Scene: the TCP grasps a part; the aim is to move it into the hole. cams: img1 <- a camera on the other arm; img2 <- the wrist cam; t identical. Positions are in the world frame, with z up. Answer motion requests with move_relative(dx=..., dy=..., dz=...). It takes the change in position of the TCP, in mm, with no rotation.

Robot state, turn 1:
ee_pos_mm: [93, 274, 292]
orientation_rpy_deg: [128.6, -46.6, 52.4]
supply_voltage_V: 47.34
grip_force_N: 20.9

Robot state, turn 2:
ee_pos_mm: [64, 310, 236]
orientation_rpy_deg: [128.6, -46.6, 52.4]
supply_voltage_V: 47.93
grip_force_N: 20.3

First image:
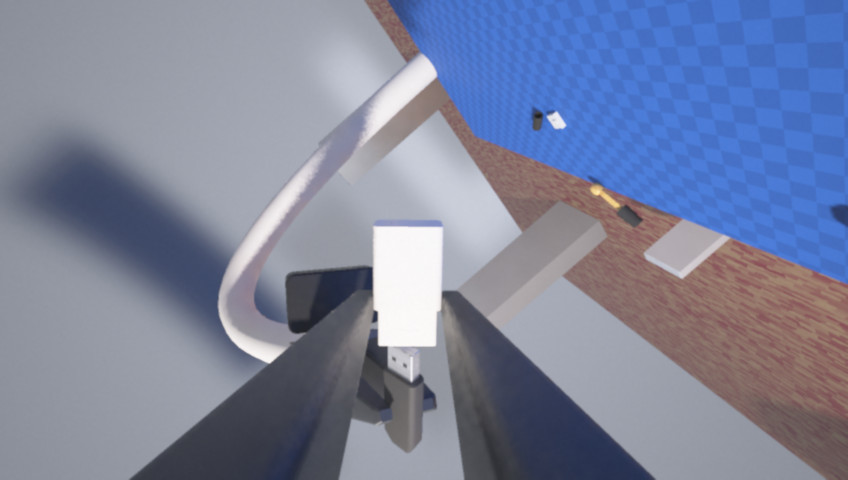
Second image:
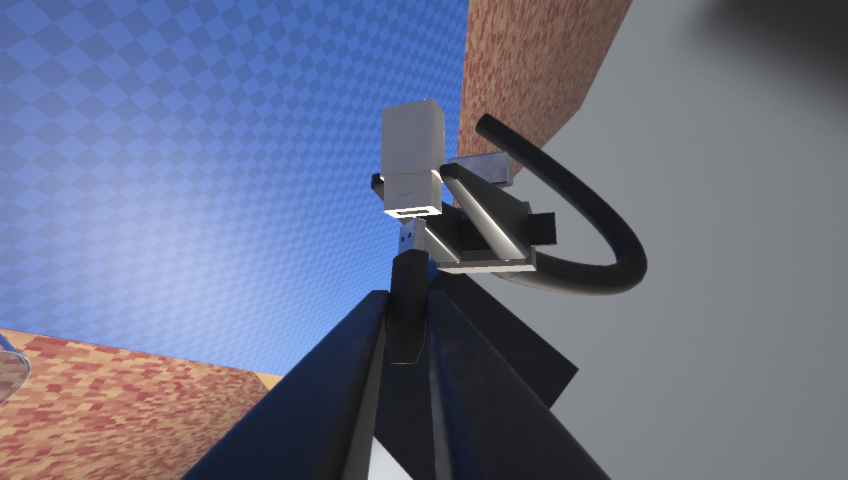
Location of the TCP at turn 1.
[93, 274, 292]
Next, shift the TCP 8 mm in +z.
move_relative(dx=0, dy=0, dz=8)
